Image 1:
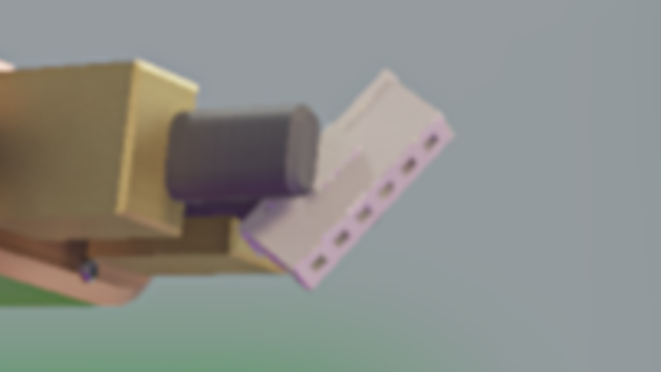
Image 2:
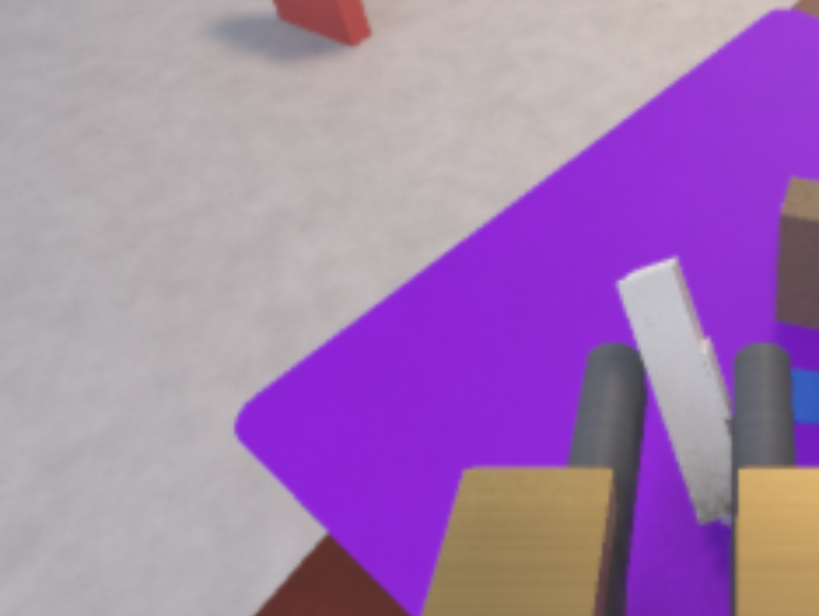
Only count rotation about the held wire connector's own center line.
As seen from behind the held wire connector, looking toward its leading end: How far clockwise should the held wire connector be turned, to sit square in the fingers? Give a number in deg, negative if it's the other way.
19

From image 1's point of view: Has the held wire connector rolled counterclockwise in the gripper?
no

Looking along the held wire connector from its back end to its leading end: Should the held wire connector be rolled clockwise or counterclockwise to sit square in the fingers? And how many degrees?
19 degrees clockwise
